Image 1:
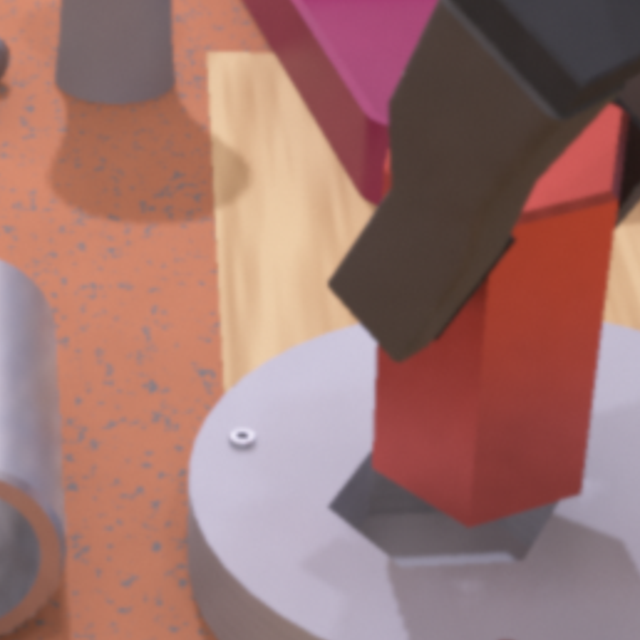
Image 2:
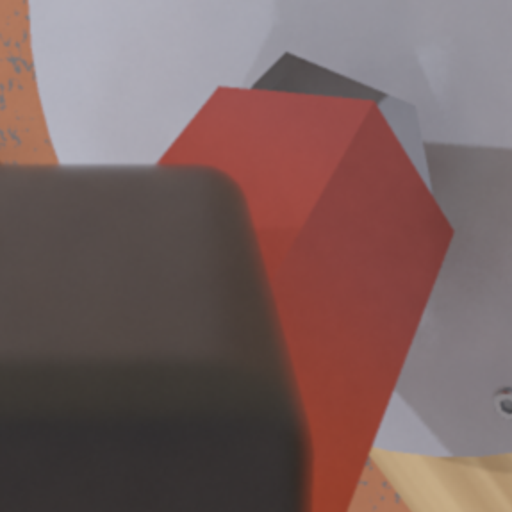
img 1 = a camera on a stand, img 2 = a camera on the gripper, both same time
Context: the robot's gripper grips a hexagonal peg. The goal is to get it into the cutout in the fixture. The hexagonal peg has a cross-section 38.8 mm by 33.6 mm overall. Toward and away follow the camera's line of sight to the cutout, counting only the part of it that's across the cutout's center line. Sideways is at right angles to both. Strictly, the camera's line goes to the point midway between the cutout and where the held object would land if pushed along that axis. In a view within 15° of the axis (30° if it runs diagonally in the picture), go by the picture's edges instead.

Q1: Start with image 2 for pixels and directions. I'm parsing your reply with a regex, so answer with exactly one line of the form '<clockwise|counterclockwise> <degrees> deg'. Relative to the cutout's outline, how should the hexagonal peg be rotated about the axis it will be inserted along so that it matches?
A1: clockwise 14 deg

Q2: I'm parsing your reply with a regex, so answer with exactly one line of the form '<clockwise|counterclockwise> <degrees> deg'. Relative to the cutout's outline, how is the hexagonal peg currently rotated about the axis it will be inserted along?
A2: counterclockwise 14 deg

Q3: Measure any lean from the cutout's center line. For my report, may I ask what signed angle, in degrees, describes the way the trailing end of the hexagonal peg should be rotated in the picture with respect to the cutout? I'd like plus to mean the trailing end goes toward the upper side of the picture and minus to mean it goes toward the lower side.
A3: +15°

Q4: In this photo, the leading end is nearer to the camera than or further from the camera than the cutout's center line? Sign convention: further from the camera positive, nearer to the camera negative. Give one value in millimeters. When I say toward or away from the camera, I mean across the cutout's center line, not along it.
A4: -5.2

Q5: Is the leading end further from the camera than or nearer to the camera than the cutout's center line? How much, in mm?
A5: nearer, 5.2 mm
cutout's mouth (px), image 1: (445, 502)
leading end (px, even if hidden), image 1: (483, 440)
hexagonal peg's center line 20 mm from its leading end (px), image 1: (491, 354)
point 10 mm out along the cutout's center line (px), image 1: (450, 450)
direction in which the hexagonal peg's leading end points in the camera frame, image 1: [-0.08, 0.76, 0.64]
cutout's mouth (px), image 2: (317, 188)
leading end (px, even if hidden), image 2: (306, 206)
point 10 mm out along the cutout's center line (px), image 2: (284, 212)
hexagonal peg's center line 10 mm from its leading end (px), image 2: (280, 251)
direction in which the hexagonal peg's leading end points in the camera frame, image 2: [0.36, -0.61, 0.71]
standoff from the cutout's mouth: 12.6 mm
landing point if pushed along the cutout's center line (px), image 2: (347, 175)
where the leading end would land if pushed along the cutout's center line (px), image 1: (477, 505)
